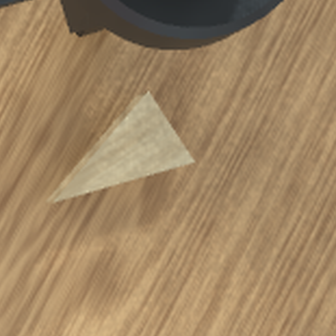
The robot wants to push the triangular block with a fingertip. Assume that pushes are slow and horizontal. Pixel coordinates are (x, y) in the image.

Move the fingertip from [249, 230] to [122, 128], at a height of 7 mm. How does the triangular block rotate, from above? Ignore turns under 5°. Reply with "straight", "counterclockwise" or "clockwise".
counterclockwise
